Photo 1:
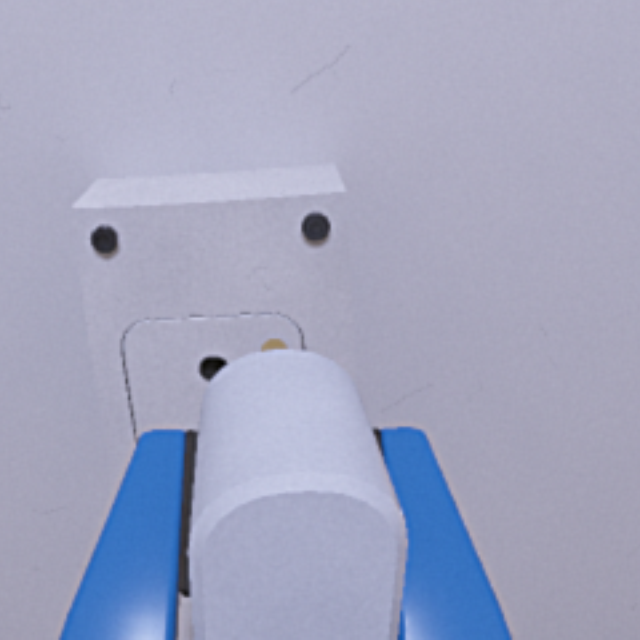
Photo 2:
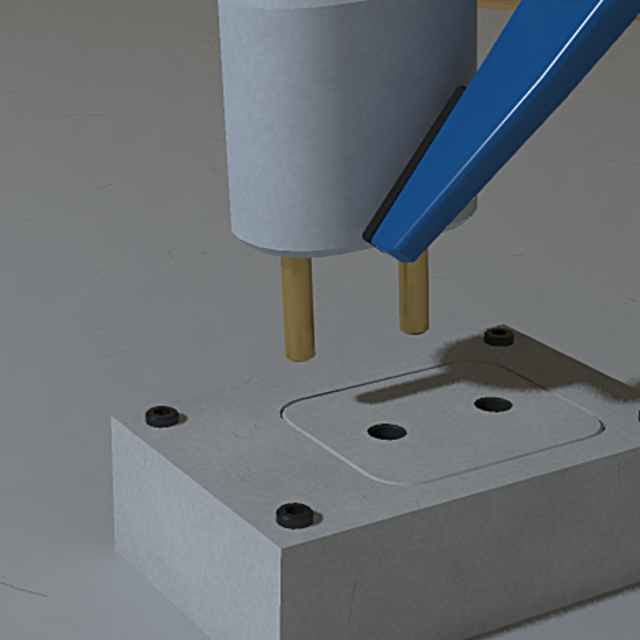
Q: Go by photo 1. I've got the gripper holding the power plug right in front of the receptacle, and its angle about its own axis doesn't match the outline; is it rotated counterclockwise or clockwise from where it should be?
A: It's rotated 4° clockwise from where it should be.

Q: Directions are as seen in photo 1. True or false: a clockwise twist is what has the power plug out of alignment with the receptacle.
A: True

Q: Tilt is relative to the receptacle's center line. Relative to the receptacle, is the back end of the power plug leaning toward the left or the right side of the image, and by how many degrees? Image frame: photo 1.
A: Toward the right side, 2 degrees

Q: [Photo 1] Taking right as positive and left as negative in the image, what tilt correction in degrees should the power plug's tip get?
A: 2°

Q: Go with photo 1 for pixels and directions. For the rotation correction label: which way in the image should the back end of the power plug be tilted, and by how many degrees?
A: Left, 2°

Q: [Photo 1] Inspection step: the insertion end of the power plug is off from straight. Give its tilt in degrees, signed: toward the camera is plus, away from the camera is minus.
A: -3°

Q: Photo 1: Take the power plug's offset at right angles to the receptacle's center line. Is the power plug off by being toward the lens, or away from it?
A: Toward the lens, 8.9 mm.

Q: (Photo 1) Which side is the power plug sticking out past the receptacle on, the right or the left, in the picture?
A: right

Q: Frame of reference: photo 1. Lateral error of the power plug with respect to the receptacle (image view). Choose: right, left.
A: Right

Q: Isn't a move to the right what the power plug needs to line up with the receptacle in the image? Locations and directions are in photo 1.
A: No
